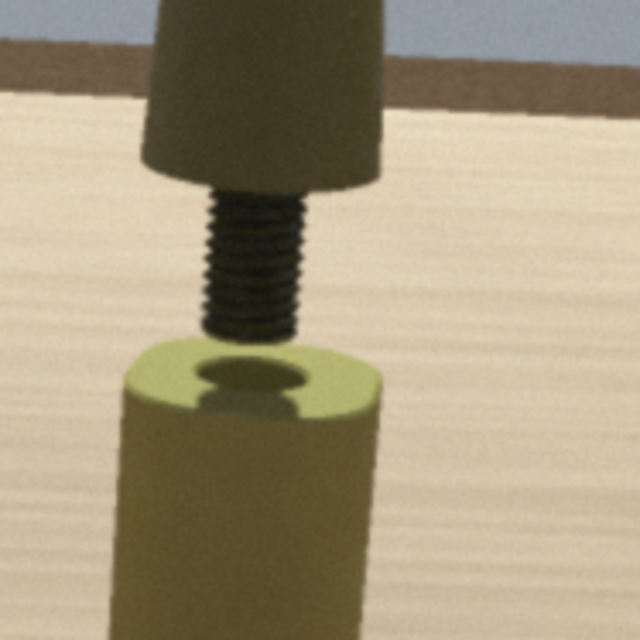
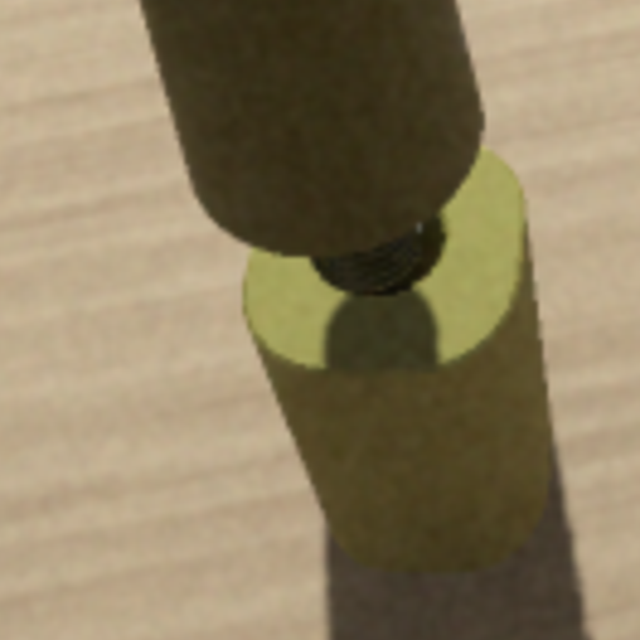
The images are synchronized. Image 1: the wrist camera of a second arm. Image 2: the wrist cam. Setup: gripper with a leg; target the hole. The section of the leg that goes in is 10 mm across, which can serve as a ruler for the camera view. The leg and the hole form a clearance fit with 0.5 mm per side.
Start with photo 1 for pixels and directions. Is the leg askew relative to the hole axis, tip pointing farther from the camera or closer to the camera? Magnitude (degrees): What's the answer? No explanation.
0°
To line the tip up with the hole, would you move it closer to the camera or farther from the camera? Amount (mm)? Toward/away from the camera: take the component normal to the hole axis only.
farther, 4.2 mm
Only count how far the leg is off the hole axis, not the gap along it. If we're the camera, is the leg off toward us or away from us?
toward us
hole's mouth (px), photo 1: (252, 373)
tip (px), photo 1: (248, 332)
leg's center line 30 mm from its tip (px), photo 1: (270, 29)
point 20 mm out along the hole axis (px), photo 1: (266, 178)
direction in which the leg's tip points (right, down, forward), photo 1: [-0.05, 0.95, 0.31]
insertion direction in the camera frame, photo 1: [-0.05, 0.95, 0.31]
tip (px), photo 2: (367, 247)
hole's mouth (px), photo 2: (384, 240)
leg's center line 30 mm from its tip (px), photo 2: (307, 22)
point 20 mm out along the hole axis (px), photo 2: (350, 106)
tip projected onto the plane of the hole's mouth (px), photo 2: (376, 279)
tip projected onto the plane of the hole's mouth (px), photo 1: (244, 385)
